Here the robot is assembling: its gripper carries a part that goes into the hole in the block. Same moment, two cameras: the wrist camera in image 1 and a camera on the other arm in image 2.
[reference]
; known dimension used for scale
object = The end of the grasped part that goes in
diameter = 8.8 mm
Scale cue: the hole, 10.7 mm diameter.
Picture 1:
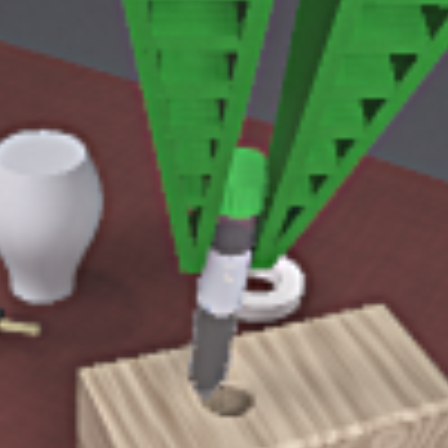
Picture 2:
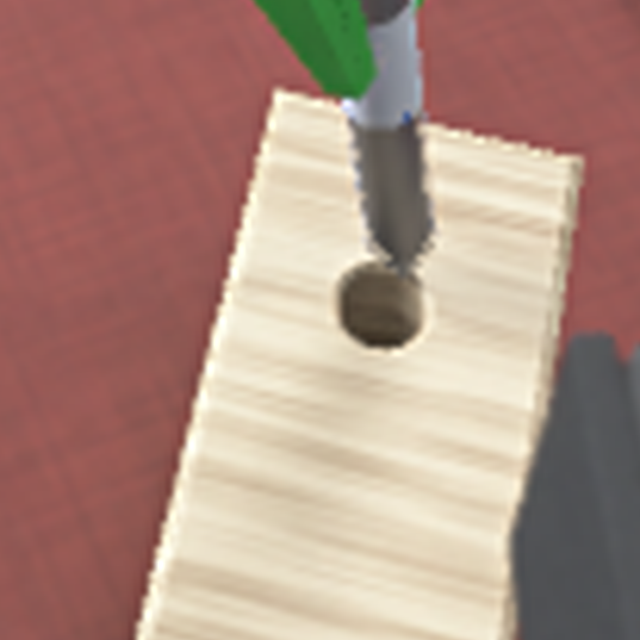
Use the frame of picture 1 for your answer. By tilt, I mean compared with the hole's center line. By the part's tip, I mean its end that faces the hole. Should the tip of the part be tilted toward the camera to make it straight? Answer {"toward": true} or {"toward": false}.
{"toward": true}
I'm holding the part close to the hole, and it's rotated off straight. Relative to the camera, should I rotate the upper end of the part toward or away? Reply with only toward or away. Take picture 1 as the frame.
away
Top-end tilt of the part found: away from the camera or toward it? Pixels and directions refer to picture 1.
The top end is tilted 12° toward the camera.
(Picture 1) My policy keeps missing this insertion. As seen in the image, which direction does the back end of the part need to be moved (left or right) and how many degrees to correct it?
Left, 3 degrees
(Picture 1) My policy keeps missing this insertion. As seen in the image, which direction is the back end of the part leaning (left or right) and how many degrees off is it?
Right, 3 degrees
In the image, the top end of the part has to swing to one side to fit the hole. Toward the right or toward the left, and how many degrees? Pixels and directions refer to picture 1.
Toward the left, 3°
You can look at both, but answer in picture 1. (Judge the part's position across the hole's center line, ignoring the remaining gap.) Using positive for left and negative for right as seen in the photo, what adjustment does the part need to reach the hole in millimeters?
-5.4 mm
